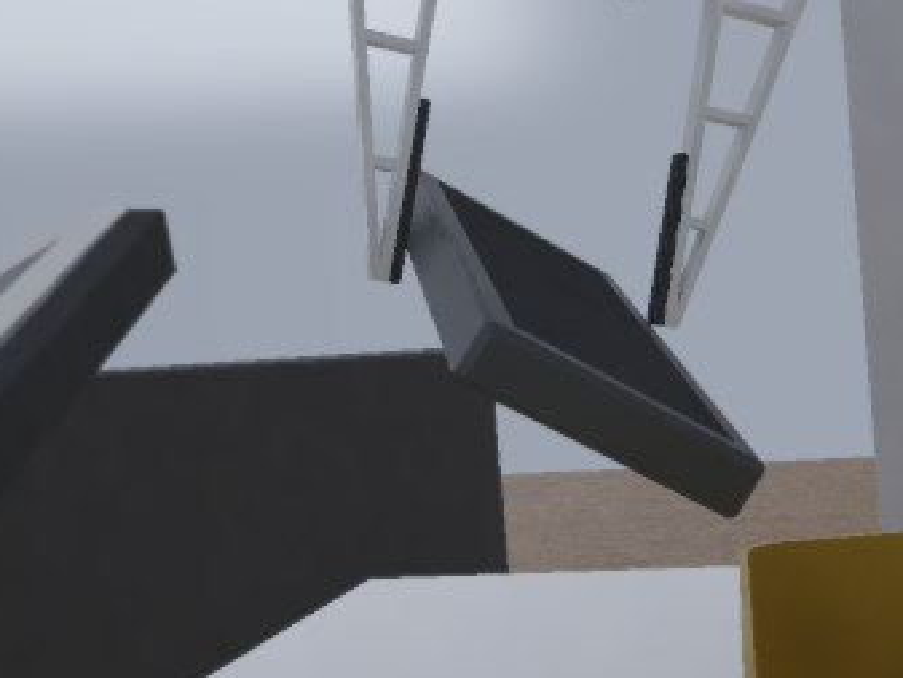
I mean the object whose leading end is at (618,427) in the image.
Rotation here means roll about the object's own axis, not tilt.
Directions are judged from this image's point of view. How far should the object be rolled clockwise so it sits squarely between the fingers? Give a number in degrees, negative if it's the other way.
-19
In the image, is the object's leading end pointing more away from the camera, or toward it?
toward
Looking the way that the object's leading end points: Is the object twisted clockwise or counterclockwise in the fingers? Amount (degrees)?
19° counterclockwise
